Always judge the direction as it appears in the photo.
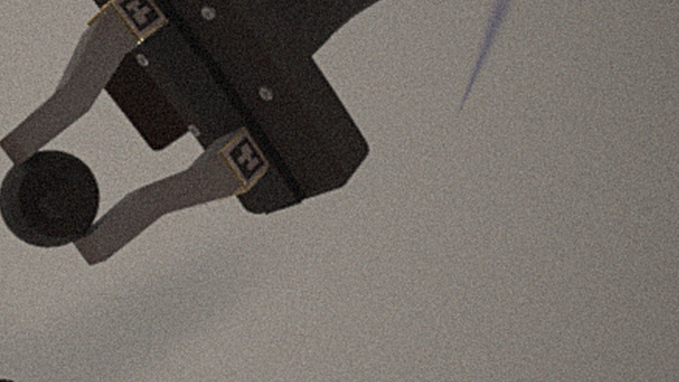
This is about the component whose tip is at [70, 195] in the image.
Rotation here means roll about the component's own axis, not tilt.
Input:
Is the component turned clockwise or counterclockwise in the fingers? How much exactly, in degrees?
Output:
0°
